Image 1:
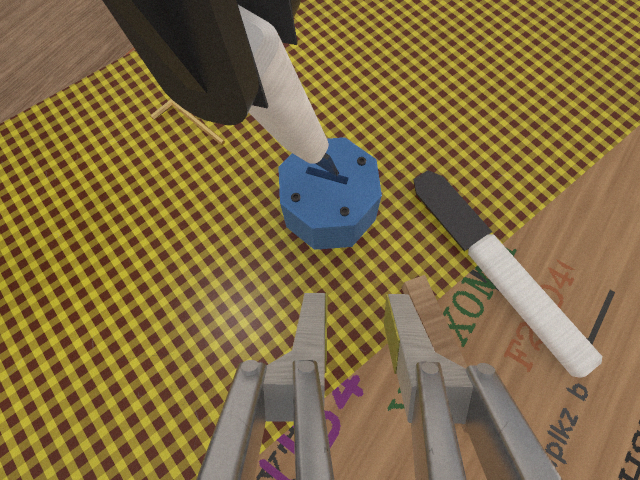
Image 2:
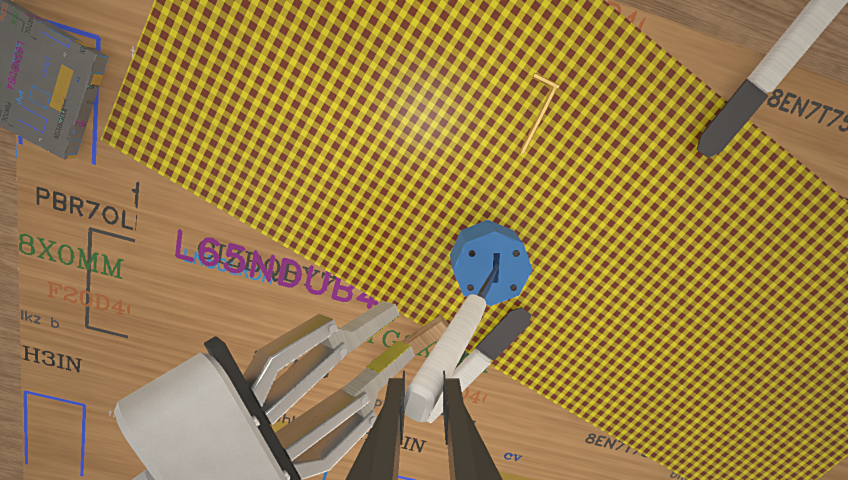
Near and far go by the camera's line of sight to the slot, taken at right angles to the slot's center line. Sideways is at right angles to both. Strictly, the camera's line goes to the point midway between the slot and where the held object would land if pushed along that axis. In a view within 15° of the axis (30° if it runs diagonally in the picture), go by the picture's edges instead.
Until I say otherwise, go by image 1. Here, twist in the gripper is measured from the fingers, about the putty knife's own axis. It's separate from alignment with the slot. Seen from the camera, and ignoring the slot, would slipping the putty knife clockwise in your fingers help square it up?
No

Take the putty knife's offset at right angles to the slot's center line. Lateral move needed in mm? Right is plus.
2.0 mm

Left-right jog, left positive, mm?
-2.0 mm

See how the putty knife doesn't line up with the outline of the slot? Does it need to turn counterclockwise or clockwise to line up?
counterclockwise

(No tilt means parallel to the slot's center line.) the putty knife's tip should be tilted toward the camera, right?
yes

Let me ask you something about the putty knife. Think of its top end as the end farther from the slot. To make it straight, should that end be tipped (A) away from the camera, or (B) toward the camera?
A

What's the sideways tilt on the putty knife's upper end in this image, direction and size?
Left, 6°

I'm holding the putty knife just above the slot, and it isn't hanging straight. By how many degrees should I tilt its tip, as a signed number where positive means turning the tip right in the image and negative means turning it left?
-6°

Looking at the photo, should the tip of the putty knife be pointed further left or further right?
It should be pointed further left.

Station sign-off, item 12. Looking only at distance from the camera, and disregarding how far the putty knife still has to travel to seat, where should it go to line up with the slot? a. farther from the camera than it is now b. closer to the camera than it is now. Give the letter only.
a

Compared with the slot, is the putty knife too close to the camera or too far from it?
Too close

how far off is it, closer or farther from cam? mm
closer, 1.6 mm
